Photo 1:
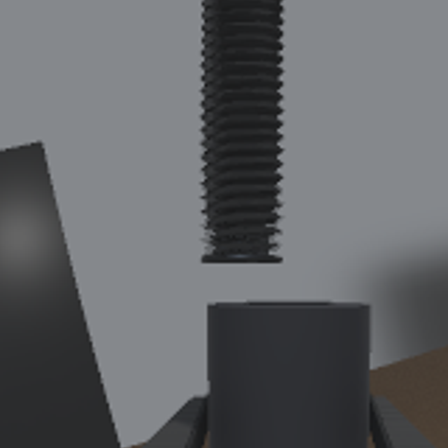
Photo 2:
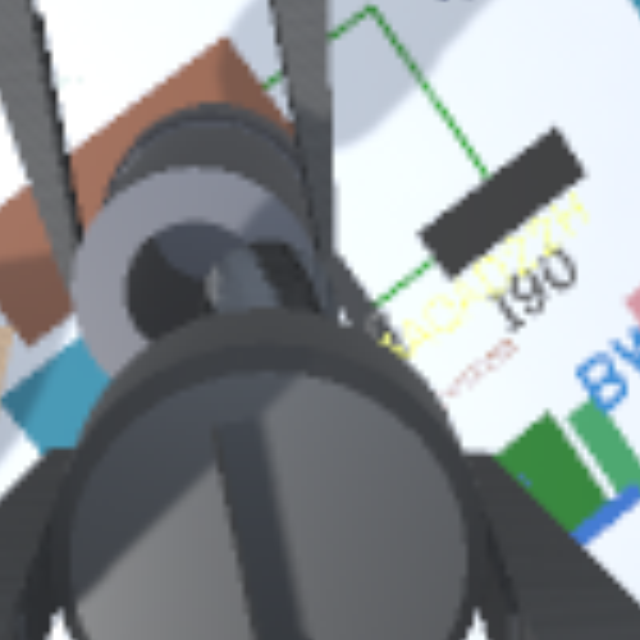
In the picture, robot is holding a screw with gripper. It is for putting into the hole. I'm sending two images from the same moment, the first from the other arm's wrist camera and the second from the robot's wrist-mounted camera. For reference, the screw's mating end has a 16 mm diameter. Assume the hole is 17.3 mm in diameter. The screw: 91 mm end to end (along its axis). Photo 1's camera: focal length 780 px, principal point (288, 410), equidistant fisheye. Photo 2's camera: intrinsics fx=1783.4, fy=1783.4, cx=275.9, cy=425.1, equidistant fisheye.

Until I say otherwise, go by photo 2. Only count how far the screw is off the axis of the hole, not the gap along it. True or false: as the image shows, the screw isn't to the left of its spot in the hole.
True
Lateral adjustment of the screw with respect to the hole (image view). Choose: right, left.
Left
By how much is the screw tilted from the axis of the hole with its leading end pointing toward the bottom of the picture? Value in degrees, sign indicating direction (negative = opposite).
0.0
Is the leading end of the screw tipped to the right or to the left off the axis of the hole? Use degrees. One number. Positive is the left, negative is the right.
0.0
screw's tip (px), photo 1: (241, 263)
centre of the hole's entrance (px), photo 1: (288, 303)
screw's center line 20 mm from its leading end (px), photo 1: (241, 157)
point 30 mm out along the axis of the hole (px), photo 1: (288, 143)
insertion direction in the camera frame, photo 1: [0.00, 0.99, 0.17]
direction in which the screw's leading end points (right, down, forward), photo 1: [0.00, 0.99, 0.17]
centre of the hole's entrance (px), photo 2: (195, 291)
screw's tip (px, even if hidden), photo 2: (268, 303)
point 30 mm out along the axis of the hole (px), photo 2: (183, 345)
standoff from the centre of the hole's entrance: 7.6 mm
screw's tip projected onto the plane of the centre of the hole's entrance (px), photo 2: (268, 291)
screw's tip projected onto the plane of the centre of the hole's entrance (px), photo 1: (241, 303)
